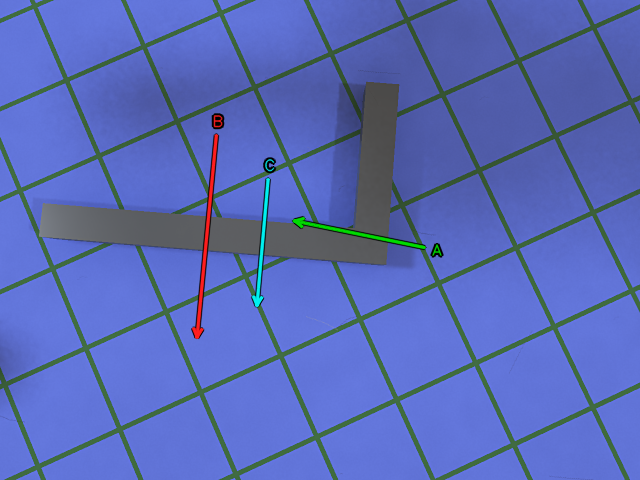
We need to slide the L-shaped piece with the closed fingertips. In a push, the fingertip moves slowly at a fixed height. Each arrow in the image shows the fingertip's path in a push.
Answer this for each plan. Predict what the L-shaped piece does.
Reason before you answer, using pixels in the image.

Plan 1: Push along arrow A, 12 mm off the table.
Center of mass: [265, 212]
Path: [424, 247] to [294, 221]
Looking along the push, its line passes 2 mm left of the center of mass.
That leaves almost no lever to turn it.
Answer: It slides along with almost no turn.
